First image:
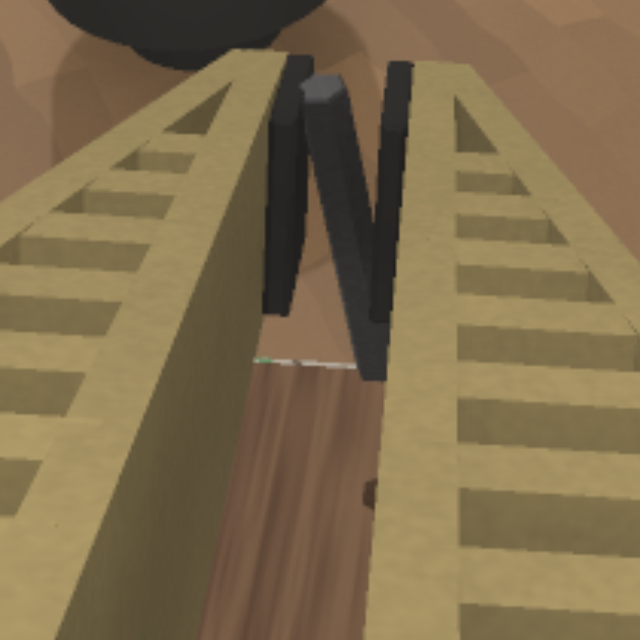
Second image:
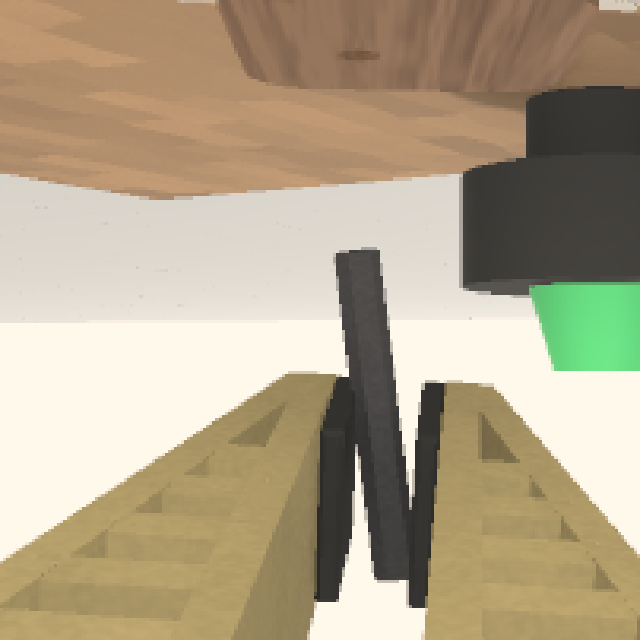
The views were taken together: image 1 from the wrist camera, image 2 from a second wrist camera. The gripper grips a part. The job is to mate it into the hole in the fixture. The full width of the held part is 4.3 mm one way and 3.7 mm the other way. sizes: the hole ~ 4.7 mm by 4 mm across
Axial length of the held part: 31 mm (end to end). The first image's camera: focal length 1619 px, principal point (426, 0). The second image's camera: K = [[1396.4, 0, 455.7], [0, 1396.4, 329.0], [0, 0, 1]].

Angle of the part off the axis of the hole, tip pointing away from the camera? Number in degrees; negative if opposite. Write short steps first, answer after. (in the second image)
If it were straight, the part would be seen about 84° from end-on
It's seen about 88° from end-on
Its tail end leans 88 - 84 = 4° further from the camera, so its tip points nearer to the camera
=> -4
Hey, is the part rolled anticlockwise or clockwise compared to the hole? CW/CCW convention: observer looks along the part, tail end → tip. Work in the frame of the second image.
Anticlockwise
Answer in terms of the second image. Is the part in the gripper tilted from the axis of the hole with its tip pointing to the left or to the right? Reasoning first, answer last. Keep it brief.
Tip at (356, 250)
30 mm back along its center line: (395, 566)
If it were straight, that would be at (353, 572)
The difference has a component of 42.4 px to the right
At about 10.7 px/mm, that's 42.4 / 10.7 = 4.0 mm
Its tail end leans asin(4.0 / 30) = 8° that way, so its tip points to the left
=> Left
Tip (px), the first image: (379, 367)
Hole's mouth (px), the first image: (384, 494)
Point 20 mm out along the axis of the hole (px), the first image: (379, 355)
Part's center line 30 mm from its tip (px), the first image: (323, 96)
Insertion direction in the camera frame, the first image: [0.01, 0.80, 0.60]
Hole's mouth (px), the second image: (358, 55)
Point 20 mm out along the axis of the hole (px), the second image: (356, 266)
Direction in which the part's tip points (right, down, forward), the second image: [-0.12, -0.99, -0.02]
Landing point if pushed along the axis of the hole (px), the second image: (358, 55)
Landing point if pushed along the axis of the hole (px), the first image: (384, 495)
